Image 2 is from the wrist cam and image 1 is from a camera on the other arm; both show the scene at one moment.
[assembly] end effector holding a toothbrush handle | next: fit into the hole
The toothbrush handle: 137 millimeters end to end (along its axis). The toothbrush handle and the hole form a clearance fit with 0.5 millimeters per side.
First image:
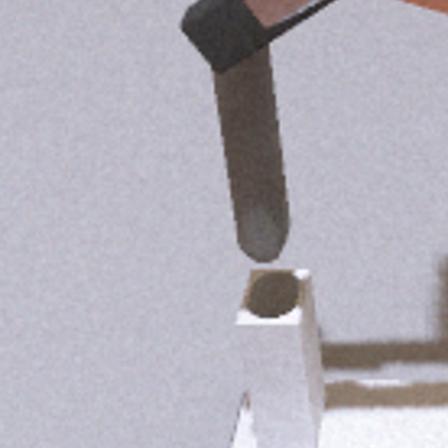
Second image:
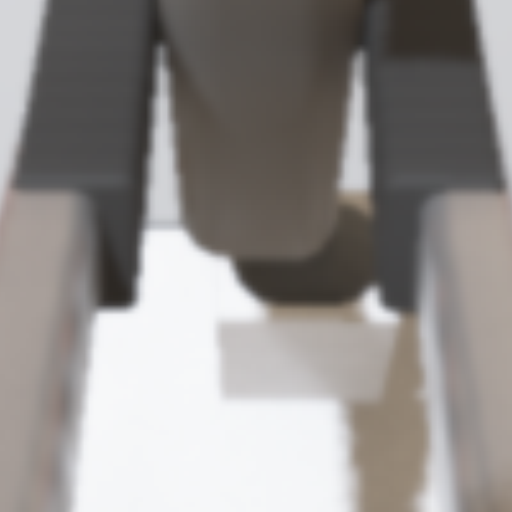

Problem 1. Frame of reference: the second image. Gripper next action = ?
Shift the toothbrush handle 5.0 mm right and 1.3 mm away from the camera. Then slide it straight in.
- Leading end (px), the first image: (266, 250)
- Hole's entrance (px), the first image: (274, 294)
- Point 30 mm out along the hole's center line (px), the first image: (256, 171)
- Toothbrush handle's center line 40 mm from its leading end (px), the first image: (242, 67)
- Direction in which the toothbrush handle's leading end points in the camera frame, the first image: [0.12, 0.81, 0.58]
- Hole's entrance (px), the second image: (306, 252)
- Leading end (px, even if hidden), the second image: (258, 219)
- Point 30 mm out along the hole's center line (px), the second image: (314, 157)
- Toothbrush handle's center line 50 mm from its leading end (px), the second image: (260, 24)
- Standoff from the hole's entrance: 14.9 mm
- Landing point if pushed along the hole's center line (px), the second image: (257, 263)
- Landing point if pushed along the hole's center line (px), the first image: (275, 309)
